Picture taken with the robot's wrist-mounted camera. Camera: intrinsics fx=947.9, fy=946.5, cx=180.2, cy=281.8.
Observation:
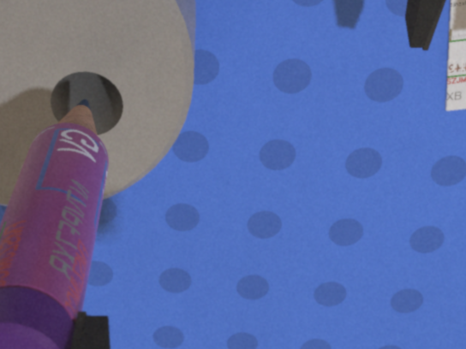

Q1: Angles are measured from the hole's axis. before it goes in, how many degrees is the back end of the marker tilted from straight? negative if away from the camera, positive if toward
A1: +10°

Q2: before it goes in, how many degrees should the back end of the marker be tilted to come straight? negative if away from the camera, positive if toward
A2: -10°

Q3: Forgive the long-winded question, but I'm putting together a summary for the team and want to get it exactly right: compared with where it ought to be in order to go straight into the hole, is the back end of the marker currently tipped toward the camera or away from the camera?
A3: Toward

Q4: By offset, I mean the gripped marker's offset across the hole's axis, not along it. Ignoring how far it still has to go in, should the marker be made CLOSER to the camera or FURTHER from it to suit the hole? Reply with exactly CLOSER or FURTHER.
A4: FURTHER
